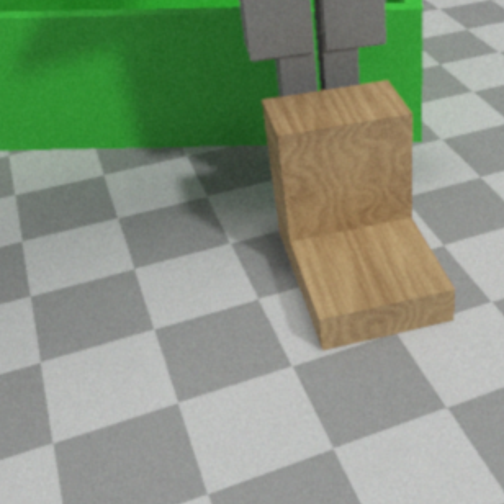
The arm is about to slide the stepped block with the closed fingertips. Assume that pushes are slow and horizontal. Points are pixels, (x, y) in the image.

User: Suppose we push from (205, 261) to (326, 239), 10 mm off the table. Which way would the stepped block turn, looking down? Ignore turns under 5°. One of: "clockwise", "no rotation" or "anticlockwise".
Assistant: no rotation
